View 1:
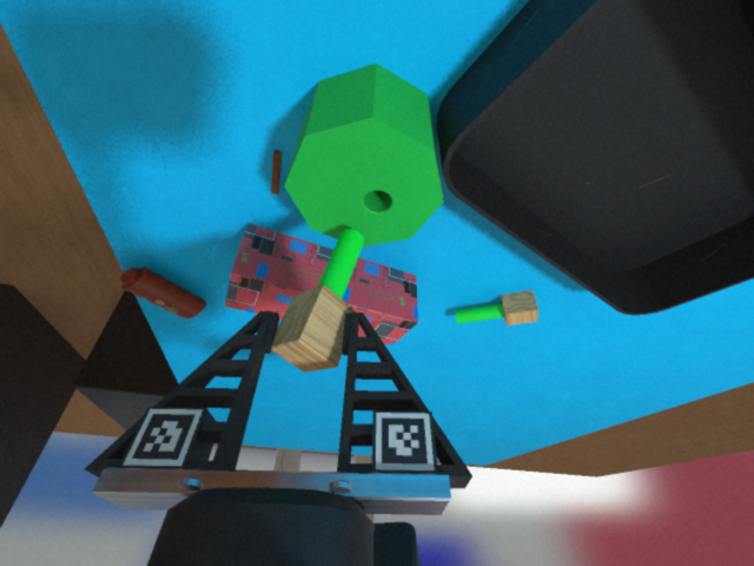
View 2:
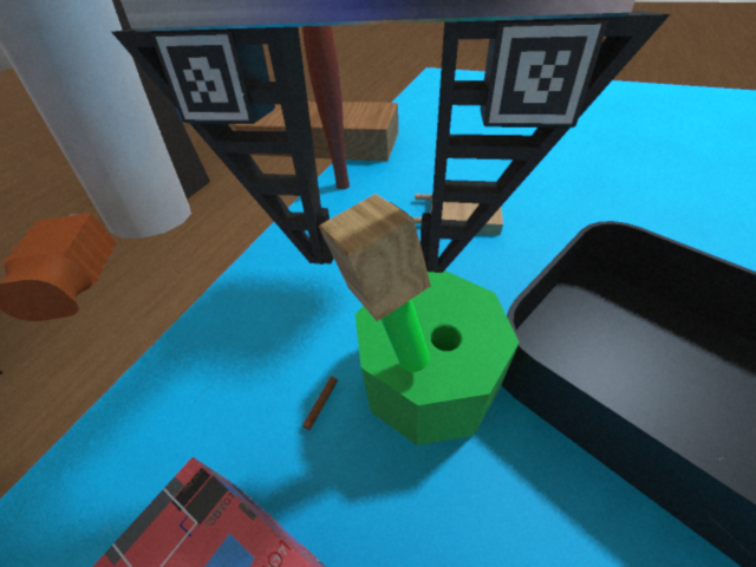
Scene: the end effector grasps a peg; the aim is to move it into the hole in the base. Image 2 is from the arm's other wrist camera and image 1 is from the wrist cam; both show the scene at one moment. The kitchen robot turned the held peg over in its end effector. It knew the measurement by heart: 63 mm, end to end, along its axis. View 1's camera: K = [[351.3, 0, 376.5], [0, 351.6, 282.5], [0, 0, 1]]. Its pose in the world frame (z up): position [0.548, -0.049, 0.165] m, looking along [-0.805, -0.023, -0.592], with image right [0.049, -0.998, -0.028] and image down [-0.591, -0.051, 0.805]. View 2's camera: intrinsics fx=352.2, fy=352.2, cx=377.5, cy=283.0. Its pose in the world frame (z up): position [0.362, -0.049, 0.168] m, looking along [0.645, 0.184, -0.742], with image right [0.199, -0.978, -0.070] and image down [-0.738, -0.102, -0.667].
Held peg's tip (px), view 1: [352, 238]
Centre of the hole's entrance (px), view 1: [377, 202]
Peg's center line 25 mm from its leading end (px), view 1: [335, 278]
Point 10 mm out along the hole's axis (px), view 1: [377, 218]
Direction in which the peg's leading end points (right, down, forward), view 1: [0.24, -0.76, 0.61]
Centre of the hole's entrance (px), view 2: [445, 337]
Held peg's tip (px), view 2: [414, 358]
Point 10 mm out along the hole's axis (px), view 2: [447, 323]
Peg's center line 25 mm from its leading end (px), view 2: [398, 315]
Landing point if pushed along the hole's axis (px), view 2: [414, 368]
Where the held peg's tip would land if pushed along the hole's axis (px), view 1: [353, 227]
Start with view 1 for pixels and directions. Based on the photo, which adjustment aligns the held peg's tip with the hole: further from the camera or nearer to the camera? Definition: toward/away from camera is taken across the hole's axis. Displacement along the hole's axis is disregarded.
Nearer
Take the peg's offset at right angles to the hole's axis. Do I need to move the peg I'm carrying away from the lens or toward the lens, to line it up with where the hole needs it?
I need to move it toward the lens.
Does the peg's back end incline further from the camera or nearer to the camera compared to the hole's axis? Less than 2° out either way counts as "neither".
neither
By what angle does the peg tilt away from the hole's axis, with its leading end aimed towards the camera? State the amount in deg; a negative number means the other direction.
-2
